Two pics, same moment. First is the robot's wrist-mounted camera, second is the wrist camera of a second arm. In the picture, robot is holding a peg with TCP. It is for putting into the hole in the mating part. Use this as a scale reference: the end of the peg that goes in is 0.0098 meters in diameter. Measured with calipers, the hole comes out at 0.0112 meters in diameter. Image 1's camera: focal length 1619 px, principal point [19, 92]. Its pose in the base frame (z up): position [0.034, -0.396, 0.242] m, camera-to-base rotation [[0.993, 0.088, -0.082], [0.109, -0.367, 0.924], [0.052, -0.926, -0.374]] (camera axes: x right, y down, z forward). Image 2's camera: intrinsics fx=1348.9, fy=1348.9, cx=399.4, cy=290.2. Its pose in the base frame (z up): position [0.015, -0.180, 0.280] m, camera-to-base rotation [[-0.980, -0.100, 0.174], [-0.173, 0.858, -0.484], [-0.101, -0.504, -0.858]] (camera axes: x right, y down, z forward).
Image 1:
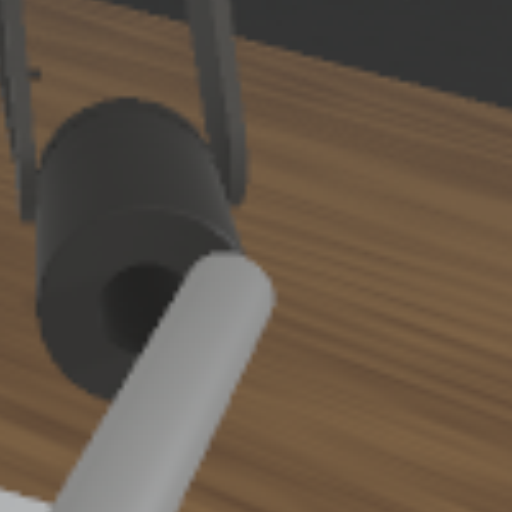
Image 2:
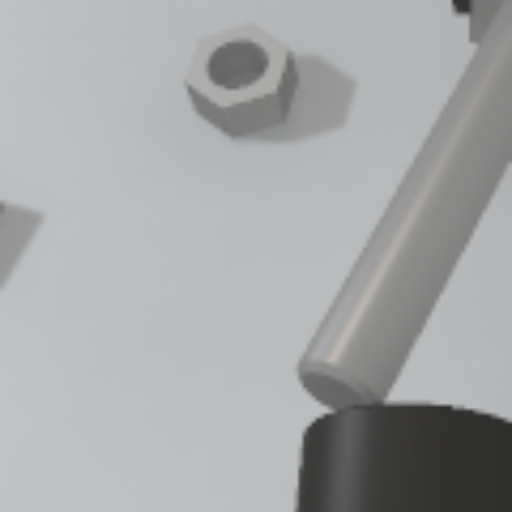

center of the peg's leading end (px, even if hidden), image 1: [232, 288]
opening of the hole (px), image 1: [146, 309]
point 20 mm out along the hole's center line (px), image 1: [160, 391]
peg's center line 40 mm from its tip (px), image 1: [119, 501]
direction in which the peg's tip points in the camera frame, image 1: [0.36, -0.37, 0.85]
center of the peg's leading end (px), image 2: [334, 395]
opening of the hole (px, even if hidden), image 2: [422, 442]
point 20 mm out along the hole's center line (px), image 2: [433, 270]
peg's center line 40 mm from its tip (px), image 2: [487, 115]
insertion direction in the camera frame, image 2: [-0.07, 0.91, -0.41]
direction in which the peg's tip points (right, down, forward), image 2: [-0.42, 0.78, -0.46]
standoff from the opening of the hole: 3.4 mm
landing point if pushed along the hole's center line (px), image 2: [331, 426]
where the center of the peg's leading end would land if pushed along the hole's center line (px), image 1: [228, 276]
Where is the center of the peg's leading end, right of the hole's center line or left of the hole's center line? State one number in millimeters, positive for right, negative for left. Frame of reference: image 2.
-9.4
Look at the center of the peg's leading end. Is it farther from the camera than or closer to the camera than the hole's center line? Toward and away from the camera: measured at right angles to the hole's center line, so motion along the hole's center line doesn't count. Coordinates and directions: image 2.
closer
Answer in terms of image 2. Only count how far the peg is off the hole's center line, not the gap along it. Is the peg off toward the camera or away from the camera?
toward the camera
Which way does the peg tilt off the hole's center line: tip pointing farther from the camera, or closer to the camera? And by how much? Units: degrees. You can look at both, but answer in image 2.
closer, 5°
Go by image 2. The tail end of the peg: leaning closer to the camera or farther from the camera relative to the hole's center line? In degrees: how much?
farther, 5°
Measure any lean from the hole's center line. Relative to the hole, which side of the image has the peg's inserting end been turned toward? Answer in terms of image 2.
Left
